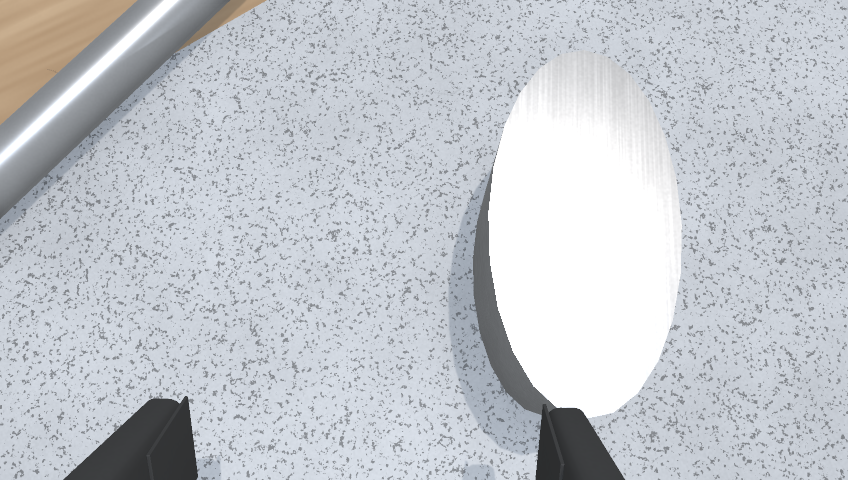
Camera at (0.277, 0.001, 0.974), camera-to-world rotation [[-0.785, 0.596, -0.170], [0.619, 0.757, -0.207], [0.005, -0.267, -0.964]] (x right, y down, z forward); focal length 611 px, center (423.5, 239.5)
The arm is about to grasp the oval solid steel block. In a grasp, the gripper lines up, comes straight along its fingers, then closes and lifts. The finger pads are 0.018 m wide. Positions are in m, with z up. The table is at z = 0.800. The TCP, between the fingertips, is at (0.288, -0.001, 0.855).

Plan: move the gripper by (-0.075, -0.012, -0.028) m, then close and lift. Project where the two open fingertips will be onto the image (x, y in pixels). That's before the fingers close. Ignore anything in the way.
(459, 201) and (711, 206)

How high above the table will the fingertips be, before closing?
0.027 m

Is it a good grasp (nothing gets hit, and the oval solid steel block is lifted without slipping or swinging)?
Yes

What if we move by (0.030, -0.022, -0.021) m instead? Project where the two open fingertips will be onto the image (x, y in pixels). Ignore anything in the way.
(57, 438) and (351, 445)
